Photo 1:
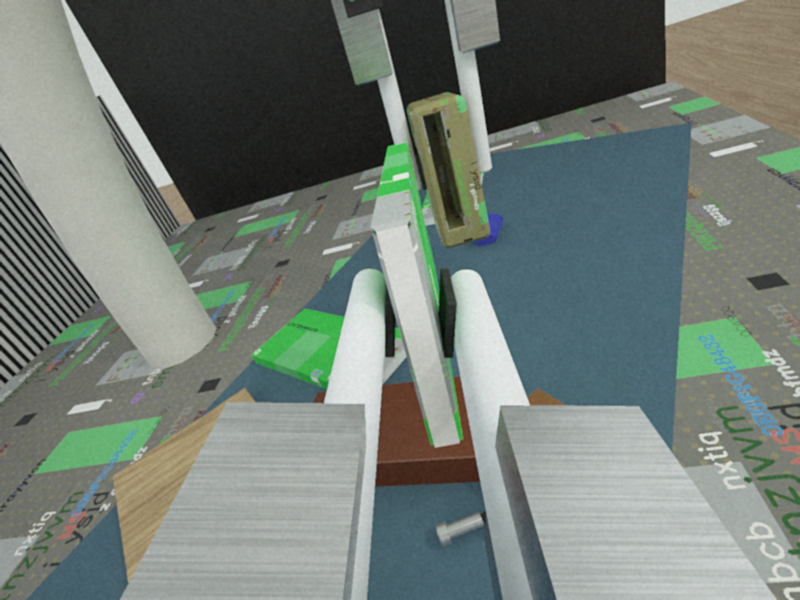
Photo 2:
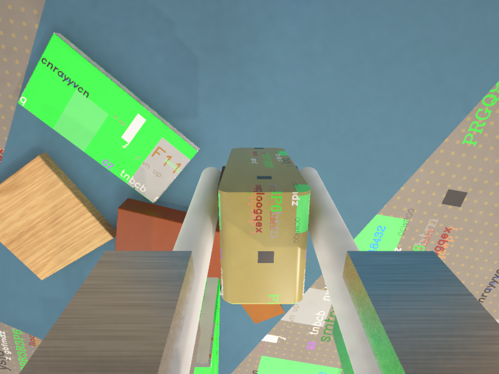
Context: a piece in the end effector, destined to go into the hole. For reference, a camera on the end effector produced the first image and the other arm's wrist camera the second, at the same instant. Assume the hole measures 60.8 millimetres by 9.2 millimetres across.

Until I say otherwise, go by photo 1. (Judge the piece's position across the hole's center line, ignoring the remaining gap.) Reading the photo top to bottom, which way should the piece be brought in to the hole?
Toward the top
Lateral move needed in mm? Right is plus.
19.4 mm
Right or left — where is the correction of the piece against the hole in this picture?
Right
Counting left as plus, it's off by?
19.4 mm
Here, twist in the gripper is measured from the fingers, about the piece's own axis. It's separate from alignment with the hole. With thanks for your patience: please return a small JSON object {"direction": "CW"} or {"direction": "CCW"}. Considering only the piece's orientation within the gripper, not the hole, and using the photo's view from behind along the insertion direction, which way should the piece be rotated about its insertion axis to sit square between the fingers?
{"direction": "CW"}
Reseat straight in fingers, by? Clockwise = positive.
+14°
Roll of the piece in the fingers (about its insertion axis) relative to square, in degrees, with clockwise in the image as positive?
-14°
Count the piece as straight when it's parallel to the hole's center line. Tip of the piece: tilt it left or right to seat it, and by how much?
Left by 3°
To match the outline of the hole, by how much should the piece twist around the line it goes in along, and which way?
Anticlockwise, 2°.
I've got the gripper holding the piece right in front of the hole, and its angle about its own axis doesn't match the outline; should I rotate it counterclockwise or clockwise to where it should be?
Rotate it 2° counterclockwise.
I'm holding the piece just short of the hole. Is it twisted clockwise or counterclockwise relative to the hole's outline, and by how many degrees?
Clockwise, 2 degrees.
